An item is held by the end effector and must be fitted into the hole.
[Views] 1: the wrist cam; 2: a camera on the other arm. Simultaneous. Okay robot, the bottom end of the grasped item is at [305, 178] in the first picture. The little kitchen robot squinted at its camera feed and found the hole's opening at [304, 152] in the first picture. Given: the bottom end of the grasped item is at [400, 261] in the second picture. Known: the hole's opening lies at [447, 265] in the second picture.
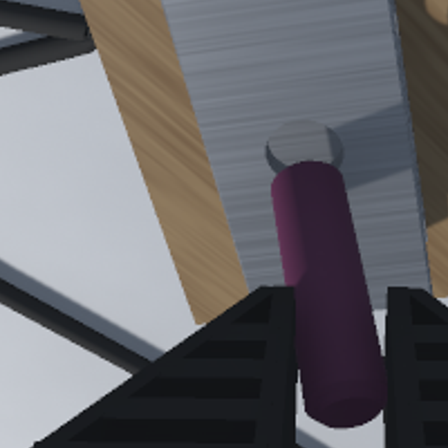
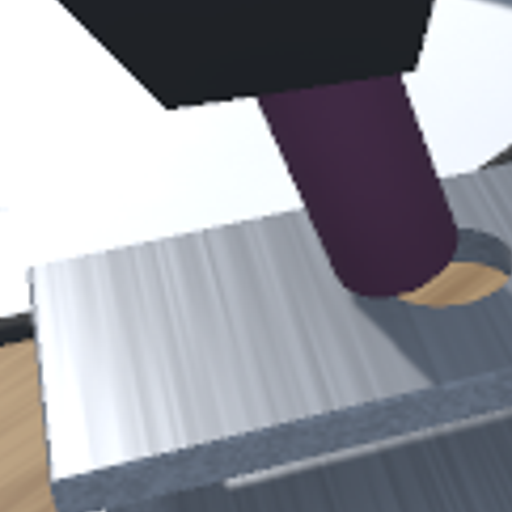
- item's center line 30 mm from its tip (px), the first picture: [337, 346]
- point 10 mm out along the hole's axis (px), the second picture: [437, 167]
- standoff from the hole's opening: 0.0012 m
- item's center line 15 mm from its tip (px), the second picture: [348, 134]
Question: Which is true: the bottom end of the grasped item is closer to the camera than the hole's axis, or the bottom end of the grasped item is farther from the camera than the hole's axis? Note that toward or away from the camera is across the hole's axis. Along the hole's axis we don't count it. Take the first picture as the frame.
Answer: farther
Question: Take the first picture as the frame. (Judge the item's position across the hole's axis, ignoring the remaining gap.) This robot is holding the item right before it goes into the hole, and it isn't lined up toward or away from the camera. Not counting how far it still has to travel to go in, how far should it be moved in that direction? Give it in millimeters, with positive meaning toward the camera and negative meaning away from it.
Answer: +3.9 mm
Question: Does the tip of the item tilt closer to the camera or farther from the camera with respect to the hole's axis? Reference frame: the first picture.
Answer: closer
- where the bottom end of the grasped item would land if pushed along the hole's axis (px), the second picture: [402, 272]
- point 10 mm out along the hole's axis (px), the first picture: [302, 193]
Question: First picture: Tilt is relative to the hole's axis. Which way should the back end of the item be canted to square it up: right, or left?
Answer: It should be canted left.
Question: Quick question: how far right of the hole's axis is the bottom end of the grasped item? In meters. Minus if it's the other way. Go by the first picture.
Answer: 0.0004
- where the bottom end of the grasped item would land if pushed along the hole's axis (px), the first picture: [306, 173]
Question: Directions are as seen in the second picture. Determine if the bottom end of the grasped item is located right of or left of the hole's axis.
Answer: left
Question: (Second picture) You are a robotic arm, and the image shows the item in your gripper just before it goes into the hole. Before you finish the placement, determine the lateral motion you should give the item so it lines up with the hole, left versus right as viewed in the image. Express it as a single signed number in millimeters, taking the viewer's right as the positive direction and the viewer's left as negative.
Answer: +3.9 mm
